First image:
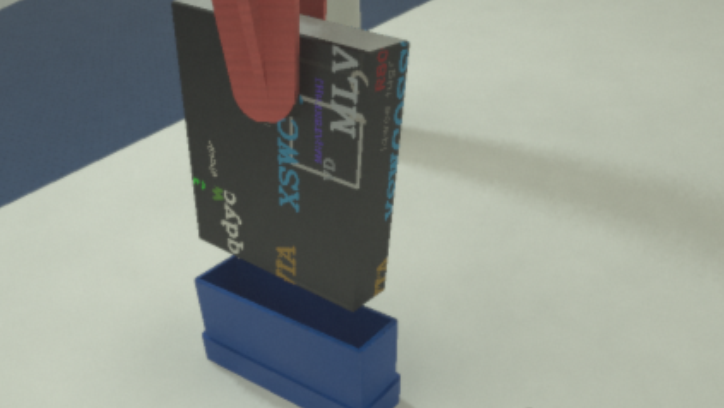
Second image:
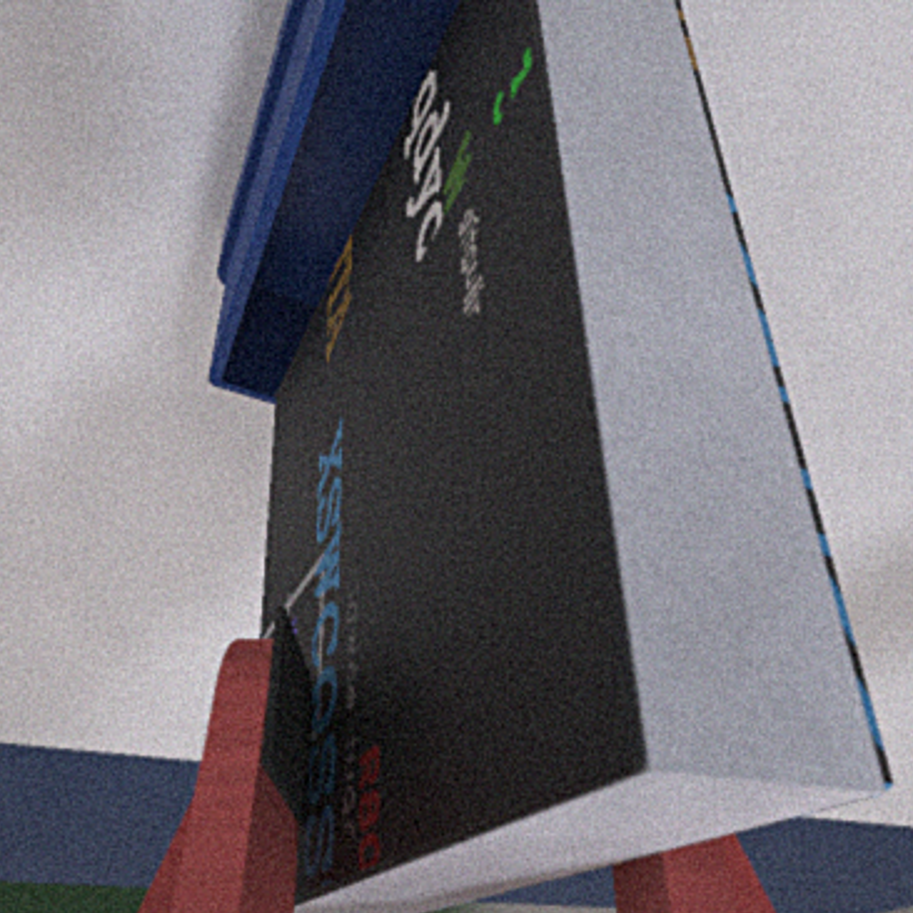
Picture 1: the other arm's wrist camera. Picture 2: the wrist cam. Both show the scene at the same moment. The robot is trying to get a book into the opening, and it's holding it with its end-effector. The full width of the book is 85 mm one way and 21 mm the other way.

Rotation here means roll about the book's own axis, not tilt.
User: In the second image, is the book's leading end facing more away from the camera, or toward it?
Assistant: Away

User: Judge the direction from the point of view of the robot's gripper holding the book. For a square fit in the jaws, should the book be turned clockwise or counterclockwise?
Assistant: Counterclockwise
